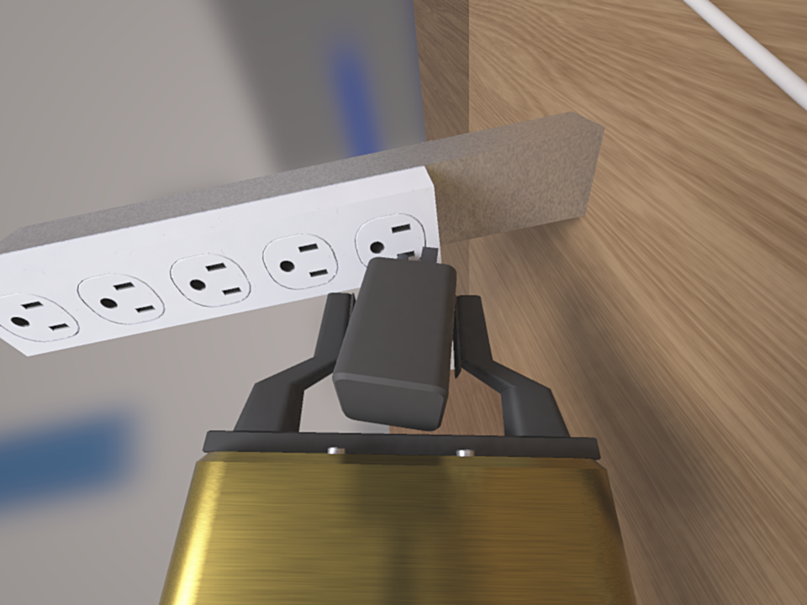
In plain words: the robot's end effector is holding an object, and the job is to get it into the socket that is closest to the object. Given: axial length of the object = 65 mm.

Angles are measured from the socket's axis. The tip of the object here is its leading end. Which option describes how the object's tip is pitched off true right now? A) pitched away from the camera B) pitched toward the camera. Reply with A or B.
B

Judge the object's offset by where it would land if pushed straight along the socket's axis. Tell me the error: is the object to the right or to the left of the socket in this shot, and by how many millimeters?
To the right, 8.9 millimeters

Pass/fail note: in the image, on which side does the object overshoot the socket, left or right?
Right

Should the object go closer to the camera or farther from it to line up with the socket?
Closer

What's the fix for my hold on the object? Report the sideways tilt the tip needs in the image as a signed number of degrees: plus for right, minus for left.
-17.3°

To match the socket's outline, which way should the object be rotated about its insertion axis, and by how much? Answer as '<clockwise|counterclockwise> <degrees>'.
counterclockwise 9.7

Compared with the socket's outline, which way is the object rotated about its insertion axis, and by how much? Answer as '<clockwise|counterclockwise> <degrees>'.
clockwise 9.7

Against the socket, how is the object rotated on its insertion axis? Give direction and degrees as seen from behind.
Clockwise 9.7°
